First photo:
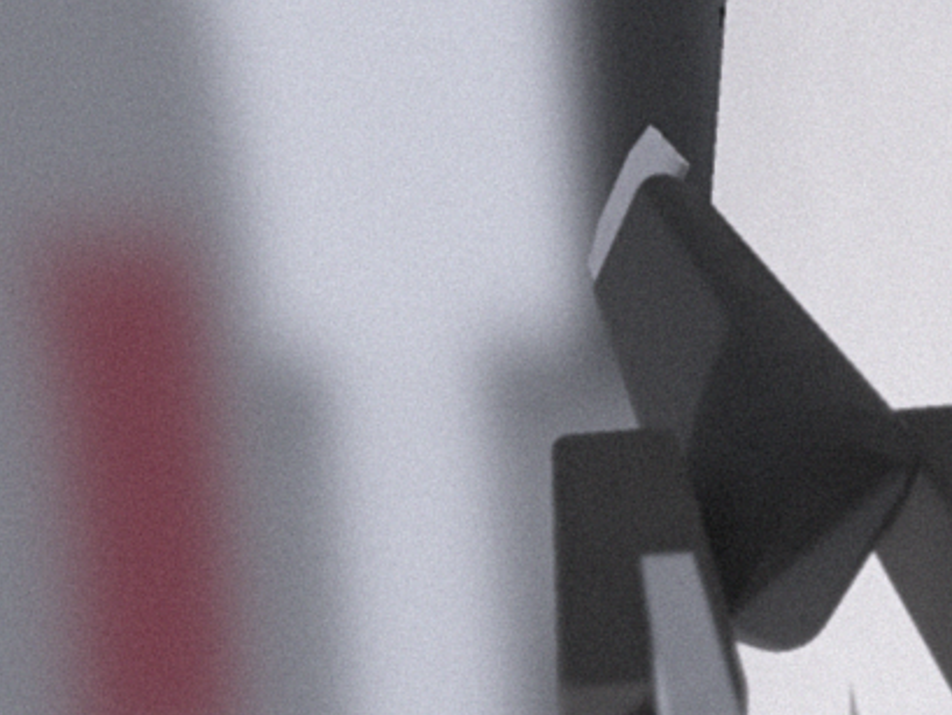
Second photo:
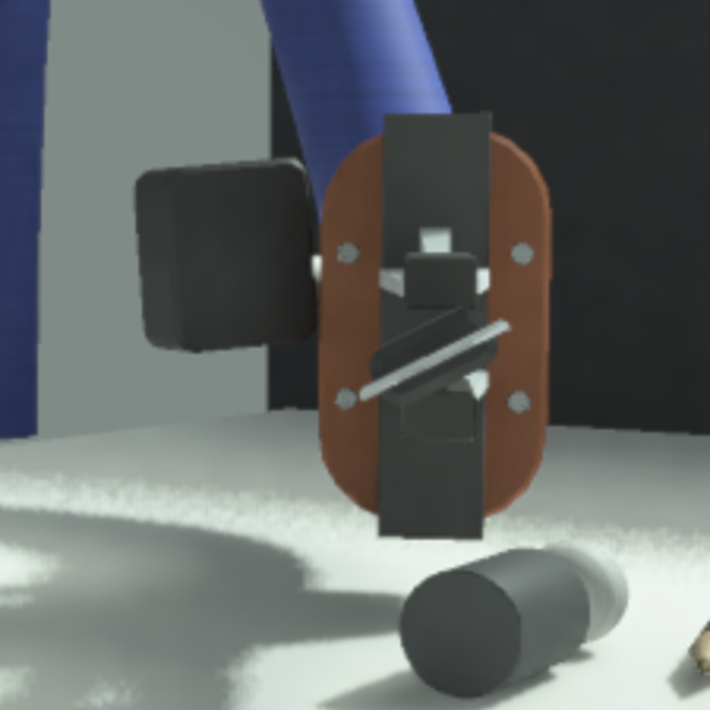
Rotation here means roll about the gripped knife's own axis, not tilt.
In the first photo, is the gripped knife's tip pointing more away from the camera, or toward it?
Away
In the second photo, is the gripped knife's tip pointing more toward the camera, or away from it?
Toward
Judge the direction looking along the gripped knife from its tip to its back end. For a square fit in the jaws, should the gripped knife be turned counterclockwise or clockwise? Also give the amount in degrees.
Clockwise, 27.9°
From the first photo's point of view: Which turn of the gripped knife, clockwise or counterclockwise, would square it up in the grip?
Counterclockwise
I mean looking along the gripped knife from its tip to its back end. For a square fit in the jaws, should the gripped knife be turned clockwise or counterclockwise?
Clockwise
